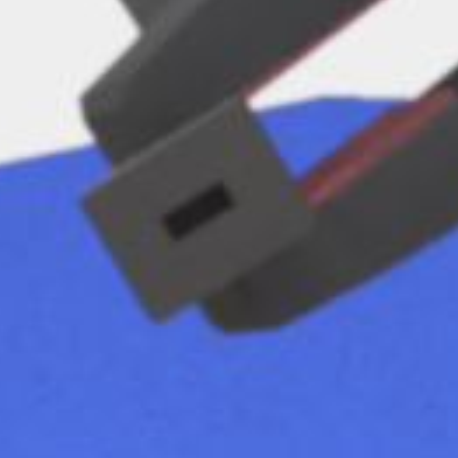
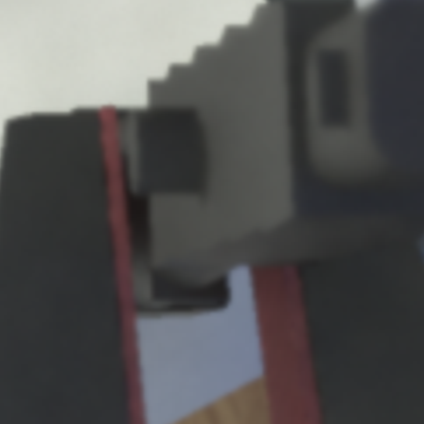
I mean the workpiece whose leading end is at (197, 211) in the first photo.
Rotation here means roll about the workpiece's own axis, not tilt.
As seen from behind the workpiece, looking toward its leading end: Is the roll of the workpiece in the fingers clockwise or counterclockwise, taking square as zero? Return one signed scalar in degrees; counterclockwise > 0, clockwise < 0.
0
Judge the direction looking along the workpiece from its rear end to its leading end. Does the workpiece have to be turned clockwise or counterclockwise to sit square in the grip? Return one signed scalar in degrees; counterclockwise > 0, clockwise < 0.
0
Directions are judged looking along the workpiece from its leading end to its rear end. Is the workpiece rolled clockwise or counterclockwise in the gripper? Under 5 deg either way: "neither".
neither
